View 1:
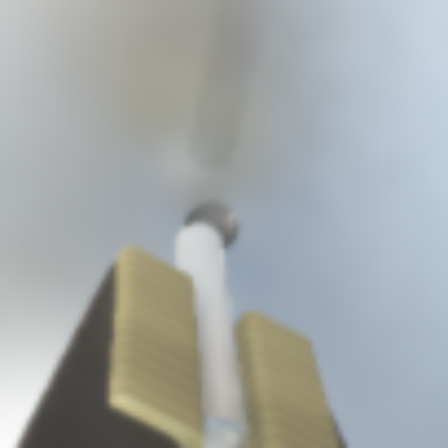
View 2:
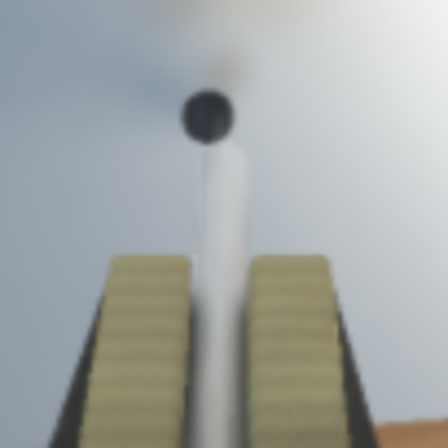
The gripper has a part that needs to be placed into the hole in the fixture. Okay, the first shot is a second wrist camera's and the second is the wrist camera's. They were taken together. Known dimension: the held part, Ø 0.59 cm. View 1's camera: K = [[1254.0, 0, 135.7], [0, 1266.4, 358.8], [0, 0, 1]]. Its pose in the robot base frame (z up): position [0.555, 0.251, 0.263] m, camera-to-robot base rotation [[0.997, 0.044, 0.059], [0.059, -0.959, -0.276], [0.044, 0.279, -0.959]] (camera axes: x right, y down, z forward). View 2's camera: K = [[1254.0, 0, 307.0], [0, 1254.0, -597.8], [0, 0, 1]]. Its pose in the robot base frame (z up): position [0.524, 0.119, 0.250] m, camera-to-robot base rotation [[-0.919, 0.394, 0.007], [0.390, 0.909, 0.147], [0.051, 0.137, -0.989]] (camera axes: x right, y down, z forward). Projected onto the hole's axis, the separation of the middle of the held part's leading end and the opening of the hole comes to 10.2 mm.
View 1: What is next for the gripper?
Shift the part 1.9 mm to the right and 1.3 mm away from the viewer. Then slide it straight in.
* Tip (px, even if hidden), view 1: (198, 245)
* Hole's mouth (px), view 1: (211, 228)
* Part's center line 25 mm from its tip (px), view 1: (204, 323)
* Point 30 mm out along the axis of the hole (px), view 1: (221, 314)
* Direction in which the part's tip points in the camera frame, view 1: [0.02, -0.41, 0.91]
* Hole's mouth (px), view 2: (207, 117)
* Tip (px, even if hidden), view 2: (224, 163)
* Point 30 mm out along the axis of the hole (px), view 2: (198, 275)
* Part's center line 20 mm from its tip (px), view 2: (220, 276)
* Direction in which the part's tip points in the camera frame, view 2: [-0.05, 0.01, 1.00]
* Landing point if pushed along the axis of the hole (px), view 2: (225, 116)
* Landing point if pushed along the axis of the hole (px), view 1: (196, 220)
